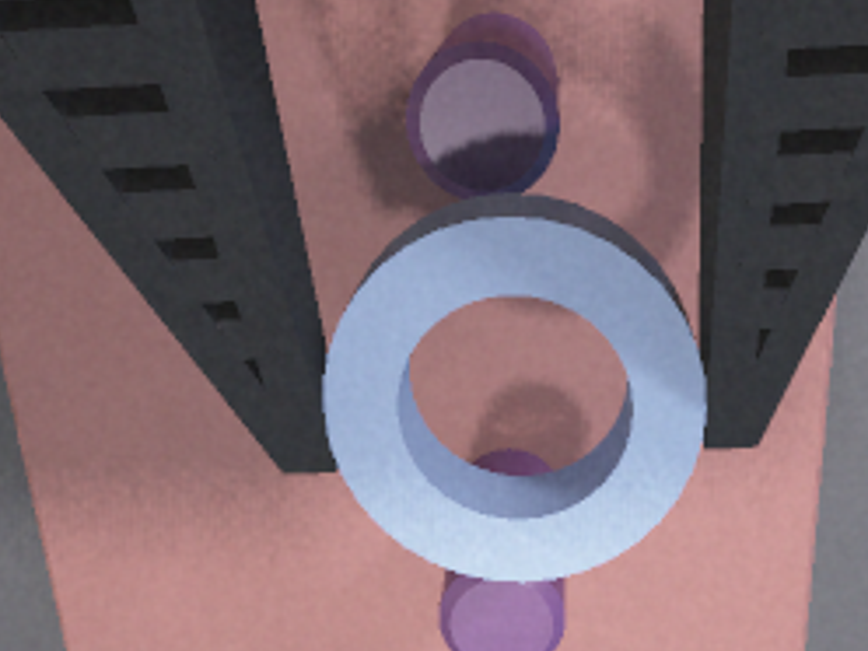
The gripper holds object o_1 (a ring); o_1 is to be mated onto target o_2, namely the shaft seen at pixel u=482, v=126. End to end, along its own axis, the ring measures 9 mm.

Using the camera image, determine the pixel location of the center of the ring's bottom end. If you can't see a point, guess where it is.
[519, 374]
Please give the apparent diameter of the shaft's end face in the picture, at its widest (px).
132 px
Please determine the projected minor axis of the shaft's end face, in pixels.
123 px
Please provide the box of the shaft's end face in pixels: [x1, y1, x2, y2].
[420, 59, 544, 190]
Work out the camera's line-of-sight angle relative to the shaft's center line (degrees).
9°
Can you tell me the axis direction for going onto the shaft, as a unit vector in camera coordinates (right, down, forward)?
[-0.04, -0.48, 0.88]
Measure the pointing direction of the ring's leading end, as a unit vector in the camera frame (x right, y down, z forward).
[-0.03, -0.48, 0.88]
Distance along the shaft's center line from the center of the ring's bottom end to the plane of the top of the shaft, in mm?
Unclear from nearly end-on: probably 0 to 9 mm. A side view would help.
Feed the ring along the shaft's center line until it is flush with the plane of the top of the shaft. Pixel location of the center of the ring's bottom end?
[520, 356]
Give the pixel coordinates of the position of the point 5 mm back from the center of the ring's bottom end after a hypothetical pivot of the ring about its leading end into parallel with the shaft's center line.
[517, 395]
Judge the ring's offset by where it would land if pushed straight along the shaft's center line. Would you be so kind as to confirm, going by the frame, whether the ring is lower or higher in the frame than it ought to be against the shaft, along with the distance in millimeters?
Lower, 18.2 mm
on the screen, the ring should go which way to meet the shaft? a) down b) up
b
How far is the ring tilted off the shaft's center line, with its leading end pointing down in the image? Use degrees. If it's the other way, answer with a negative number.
0
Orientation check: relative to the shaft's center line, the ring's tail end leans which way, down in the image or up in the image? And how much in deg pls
0°
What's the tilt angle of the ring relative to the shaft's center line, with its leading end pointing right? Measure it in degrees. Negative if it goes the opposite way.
0
